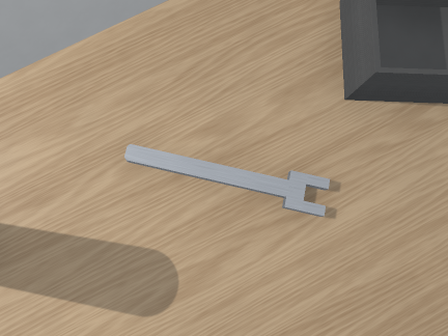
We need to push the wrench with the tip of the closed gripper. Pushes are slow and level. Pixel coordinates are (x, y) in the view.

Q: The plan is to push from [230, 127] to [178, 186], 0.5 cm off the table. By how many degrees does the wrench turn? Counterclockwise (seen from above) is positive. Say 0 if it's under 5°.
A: 19
